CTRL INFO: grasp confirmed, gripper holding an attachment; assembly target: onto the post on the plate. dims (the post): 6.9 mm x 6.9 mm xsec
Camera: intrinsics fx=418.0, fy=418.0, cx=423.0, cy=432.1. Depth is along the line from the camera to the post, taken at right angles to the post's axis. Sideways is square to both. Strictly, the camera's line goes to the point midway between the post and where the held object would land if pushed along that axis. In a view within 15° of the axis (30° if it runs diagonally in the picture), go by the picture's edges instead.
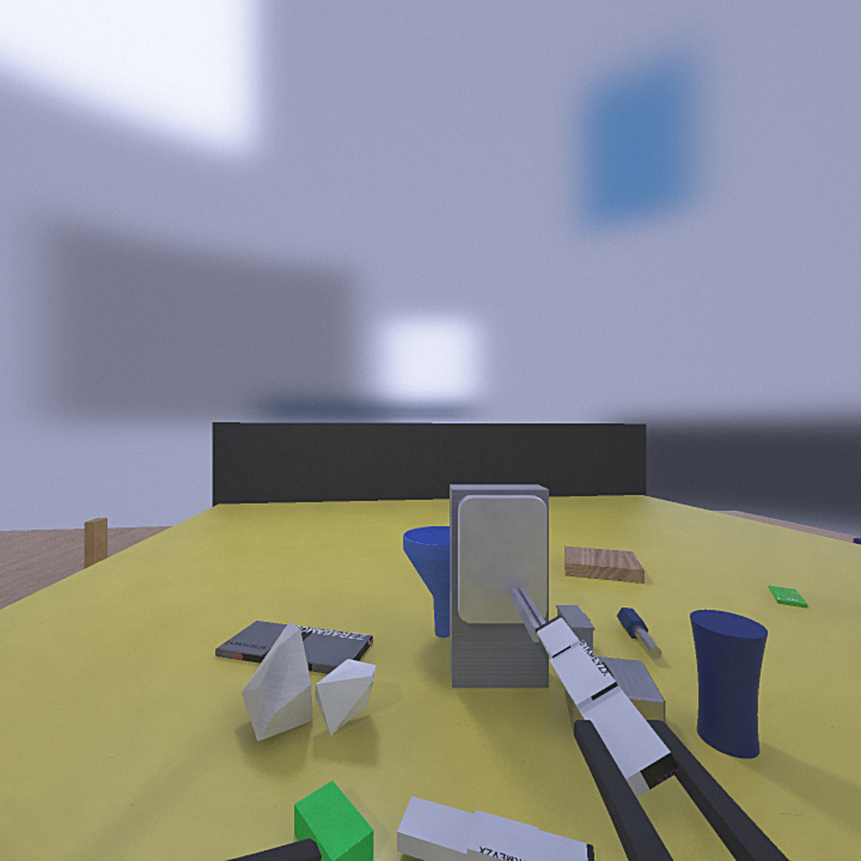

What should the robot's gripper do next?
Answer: Swing the attachment's tail end 9° nearer to the camera, pivoting on its leading end. Turn it 30° clockwise, as seen from its tail end. Move the attachment 4.7 mm to the left and 5.7 mm further from the camera. Then slide it straight on.
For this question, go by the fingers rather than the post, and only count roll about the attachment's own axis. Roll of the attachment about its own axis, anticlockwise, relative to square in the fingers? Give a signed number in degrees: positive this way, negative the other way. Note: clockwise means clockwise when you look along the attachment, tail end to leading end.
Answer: 29
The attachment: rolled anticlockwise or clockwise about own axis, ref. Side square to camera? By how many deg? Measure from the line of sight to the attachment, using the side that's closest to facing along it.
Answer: 5° clockwise
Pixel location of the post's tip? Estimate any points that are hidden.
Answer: (541, 634)
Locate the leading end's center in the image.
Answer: (553, 633)
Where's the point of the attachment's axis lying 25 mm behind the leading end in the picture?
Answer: (581, 674)
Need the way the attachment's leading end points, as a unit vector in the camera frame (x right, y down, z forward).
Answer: [-0.10, -0.12, 0.99]
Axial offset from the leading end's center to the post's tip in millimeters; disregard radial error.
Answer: 14.1 mm
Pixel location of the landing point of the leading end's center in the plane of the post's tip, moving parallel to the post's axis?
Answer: (543, 618)
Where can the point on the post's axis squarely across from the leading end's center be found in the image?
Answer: (550, 650)
